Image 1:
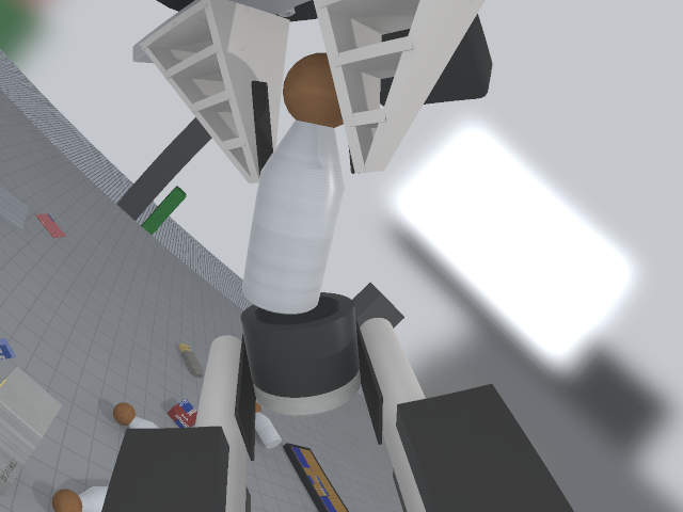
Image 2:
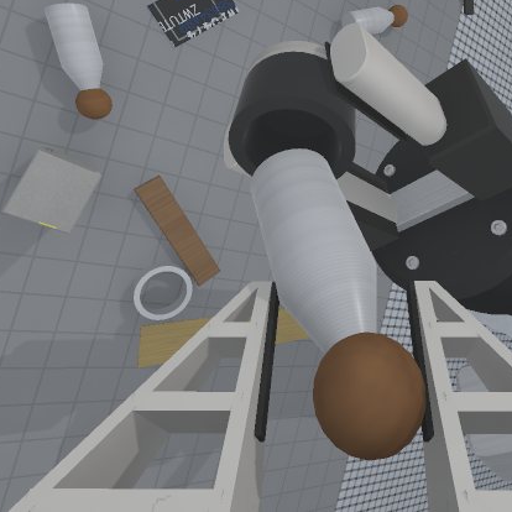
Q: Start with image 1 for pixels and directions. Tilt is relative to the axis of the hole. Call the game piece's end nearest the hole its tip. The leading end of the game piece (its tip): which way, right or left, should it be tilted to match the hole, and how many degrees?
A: Right, 16°
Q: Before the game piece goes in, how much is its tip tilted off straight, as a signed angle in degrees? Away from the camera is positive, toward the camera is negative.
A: +12°
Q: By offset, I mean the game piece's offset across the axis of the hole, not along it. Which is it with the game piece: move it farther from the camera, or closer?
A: Move it farther from the camera, 4 mm.
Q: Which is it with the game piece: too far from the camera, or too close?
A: Too close to the camera, 4 mm.
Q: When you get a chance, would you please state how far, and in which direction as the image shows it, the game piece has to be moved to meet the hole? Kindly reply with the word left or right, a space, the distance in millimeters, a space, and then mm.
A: right 4 mm
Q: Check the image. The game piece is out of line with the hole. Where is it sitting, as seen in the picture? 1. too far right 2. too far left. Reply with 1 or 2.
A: 2
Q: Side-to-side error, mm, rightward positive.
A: -4 mm
